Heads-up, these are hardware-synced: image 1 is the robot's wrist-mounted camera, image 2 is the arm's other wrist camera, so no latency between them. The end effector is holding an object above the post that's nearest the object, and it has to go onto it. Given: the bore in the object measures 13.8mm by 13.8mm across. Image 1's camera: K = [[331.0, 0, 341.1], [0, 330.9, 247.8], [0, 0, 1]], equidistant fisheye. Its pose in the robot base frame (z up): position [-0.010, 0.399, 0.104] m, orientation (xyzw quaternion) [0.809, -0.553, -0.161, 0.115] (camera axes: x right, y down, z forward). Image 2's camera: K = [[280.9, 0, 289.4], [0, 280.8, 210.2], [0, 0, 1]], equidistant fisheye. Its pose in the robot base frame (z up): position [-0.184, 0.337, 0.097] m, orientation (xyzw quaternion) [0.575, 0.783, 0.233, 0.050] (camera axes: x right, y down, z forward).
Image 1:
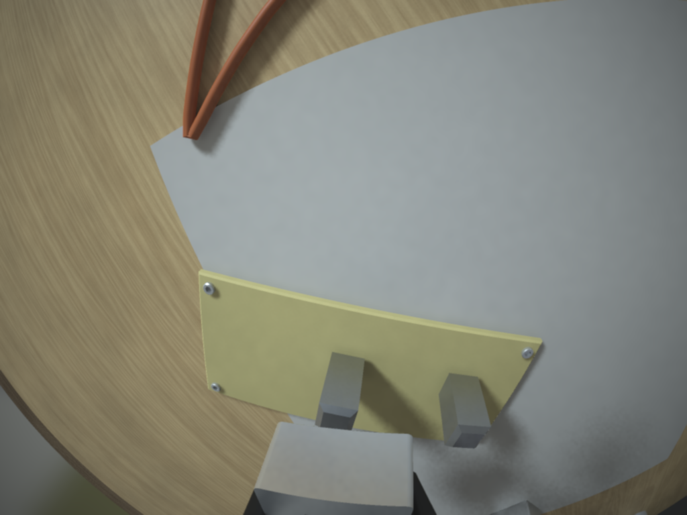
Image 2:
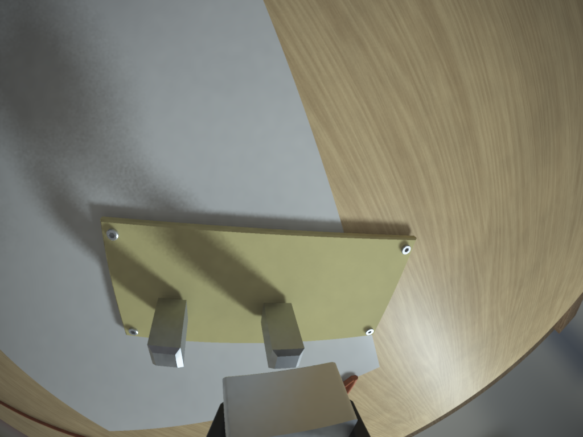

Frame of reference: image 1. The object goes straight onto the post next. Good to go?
Not yet. Turn the object 10 degrees clockwise, as seen from its rear end. Shift the object 5.0 mm left. Then slide it straight on.
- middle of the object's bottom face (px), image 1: (343, 463)
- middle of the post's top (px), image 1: (334, 422)
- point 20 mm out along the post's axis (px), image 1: (324, 473)
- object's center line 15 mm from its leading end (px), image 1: (336, 506)
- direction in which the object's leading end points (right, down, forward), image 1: [0.13, -0.36, 0.92]
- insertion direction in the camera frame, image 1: [0.13, -0.36, 0.92]
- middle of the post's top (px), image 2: (287, 362)
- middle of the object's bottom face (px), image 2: (281, 395)
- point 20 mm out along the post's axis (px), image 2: (297, 406)
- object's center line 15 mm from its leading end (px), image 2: (289, 432)
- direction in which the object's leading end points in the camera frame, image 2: [-0.19, -0.42, 0.89]
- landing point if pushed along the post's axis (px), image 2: (274, 362)
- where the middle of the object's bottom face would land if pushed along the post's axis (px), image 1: (349, 425)

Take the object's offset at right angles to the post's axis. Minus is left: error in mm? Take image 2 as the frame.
-4.8 mm

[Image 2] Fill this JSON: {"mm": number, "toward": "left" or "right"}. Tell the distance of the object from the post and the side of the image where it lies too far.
{"mm": 4.8, "toward": "left"}
